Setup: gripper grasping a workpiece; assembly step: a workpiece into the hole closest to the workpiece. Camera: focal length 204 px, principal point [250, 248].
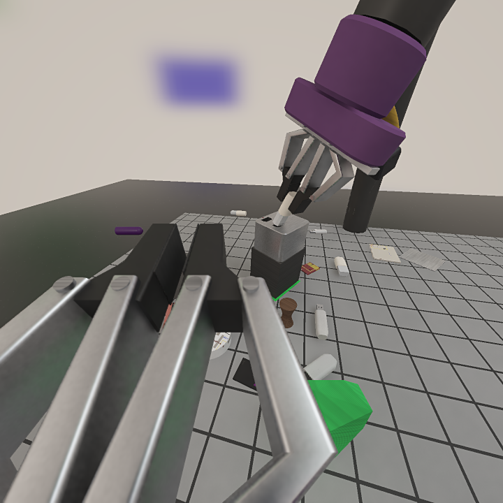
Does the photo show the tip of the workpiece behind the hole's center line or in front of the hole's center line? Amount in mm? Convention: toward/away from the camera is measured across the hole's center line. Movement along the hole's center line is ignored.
Hard to tell from this view: somewhere between 5.0 mm in front and 8.0 mm behind. I'd look again from closer, or from another side.

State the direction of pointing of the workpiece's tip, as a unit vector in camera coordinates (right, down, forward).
[-0.33, 0.66, 0.68]

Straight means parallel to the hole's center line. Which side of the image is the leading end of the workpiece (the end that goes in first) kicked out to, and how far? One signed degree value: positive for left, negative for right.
18.6°

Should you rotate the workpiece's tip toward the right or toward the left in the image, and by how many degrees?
Toward the right, 18.6°

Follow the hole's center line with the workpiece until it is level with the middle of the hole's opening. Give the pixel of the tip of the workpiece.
[278, 224]

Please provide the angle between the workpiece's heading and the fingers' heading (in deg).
0.0

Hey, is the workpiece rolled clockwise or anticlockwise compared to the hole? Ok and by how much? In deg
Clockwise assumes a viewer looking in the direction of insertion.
Unclear from this view: probably between 43.0° clockwise and 4.0° clockwise. A closer look or another angle would help.

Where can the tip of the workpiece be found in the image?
[278, 223]

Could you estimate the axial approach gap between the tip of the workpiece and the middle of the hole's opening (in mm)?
2.1

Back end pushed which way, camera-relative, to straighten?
Away from the camera.

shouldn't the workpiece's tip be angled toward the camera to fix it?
yes

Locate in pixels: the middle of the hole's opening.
[278, 224]

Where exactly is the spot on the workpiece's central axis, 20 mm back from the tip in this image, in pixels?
[285, 211]

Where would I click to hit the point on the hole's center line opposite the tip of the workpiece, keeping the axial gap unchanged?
[278, 223]
